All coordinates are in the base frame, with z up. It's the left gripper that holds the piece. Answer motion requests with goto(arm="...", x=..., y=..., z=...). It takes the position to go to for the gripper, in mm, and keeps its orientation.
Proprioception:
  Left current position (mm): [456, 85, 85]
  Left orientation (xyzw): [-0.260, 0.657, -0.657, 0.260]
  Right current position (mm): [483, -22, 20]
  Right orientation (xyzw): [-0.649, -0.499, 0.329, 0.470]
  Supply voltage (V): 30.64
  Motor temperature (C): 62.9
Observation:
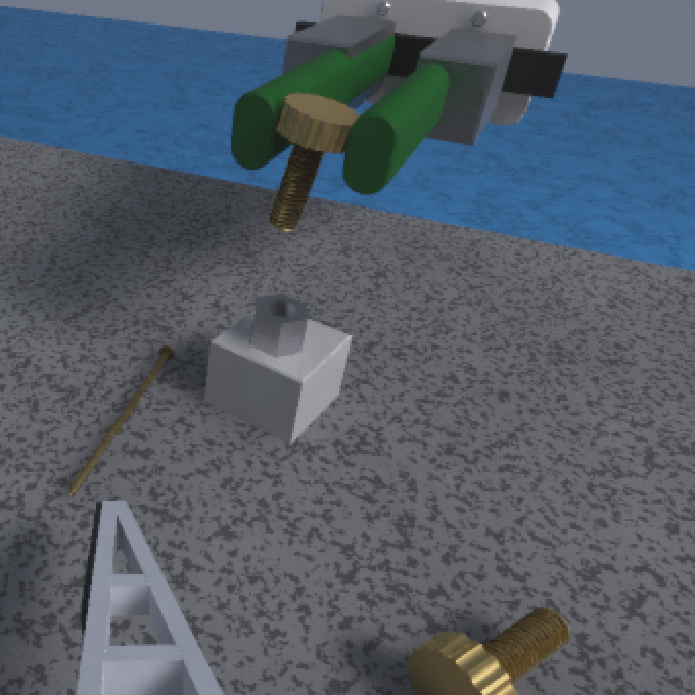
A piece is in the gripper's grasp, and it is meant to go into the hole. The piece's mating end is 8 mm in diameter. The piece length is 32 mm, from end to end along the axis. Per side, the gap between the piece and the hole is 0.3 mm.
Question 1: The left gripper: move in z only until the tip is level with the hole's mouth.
goto(arm="left", x=456, y=85, z=58)
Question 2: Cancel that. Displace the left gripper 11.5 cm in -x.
goto(arm="left", x=341, y=85, z=85)
